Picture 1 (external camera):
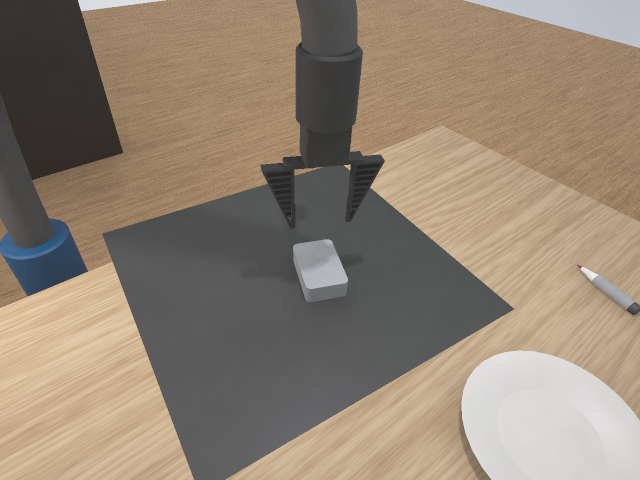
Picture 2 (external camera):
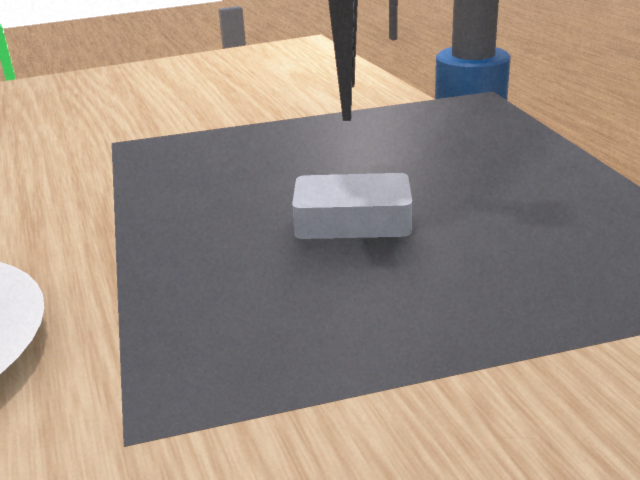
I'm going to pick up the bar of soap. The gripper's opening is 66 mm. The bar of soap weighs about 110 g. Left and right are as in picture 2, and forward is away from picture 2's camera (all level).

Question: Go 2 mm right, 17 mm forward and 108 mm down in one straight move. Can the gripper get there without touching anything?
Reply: No.
